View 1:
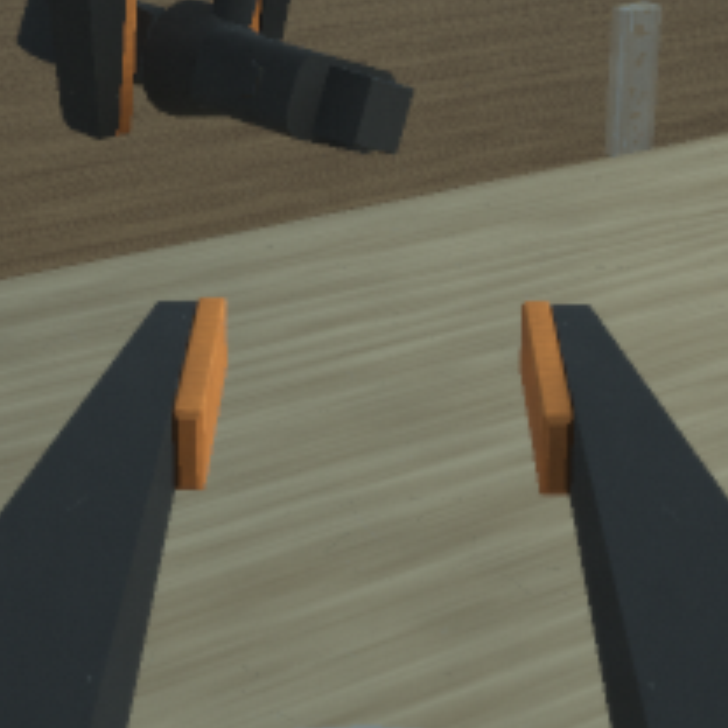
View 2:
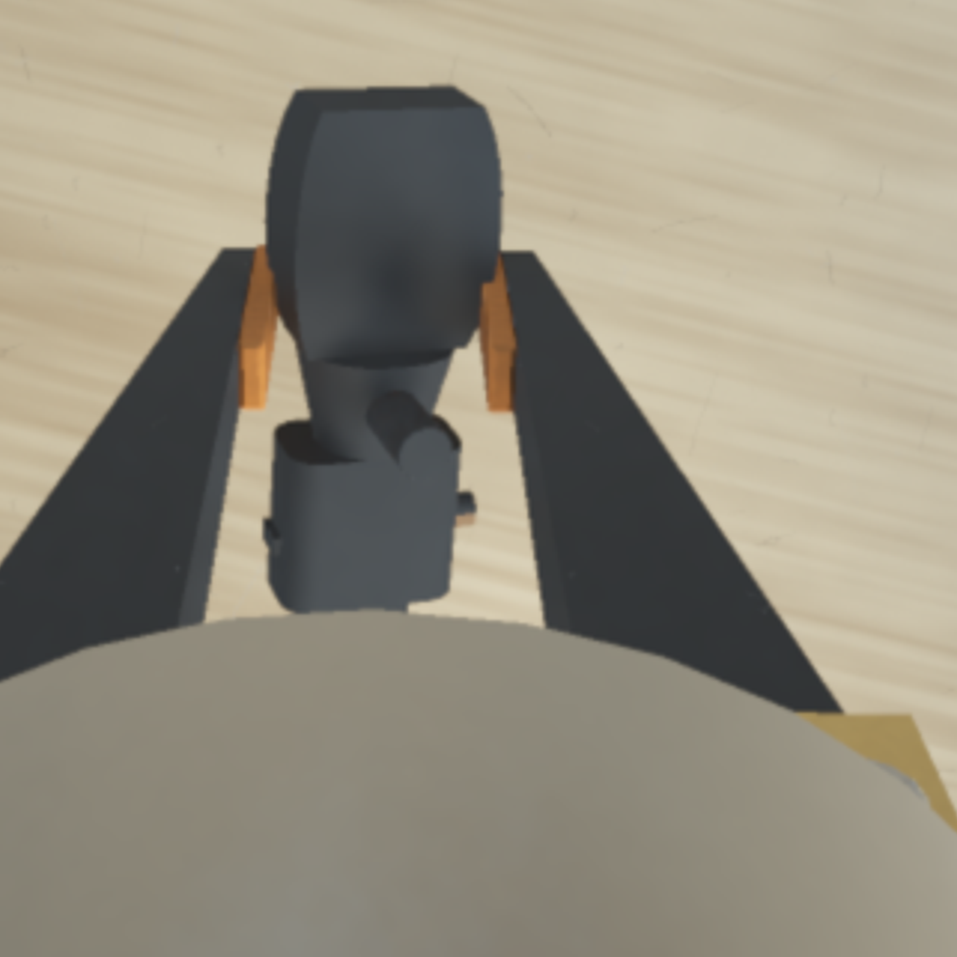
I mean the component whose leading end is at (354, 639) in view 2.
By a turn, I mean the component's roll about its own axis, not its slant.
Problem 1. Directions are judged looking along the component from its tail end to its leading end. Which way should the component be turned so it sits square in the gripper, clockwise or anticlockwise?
Clockwise
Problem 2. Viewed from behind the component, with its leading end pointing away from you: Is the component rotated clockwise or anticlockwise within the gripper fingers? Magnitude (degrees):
Anticlockwise, 19.3°
